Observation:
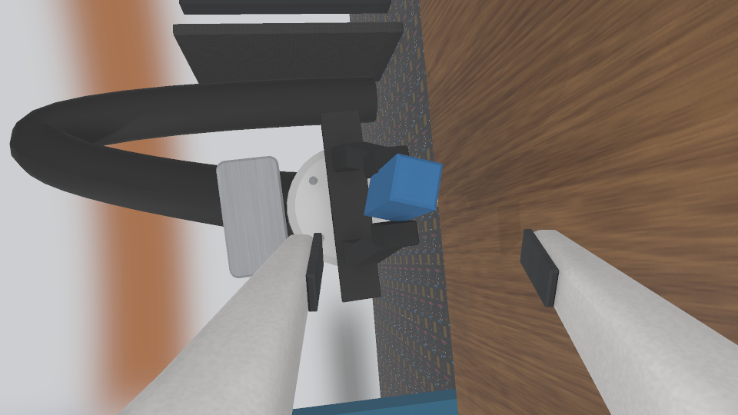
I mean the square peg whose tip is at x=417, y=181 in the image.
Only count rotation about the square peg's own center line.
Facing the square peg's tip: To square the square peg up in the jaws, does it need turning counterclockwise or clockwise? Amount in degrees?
counterclockwise, 18 degrees
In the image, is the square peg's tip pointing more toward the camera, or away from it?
toward
